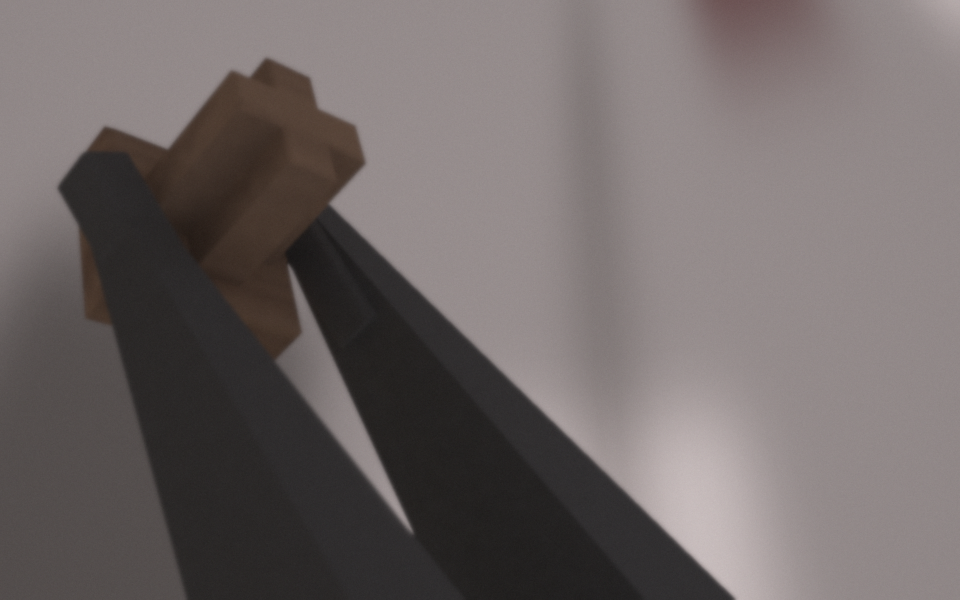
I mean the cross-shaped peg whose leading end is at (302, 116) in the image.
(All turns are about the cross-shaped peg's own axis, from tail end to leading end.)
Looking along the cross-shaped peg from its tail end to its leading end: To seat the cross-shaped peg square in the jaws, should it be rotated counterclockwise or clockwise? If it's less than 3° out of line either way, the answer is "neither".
clockwise
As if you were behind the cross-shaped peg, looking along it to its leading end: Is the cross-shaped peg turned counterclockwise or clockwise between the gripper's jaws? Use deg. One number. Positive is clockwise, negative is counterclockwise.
-25.4
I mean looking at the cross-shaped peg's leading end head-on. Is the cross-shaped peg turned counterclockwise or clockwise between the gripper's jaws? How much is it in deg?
clockwise, 25.4°
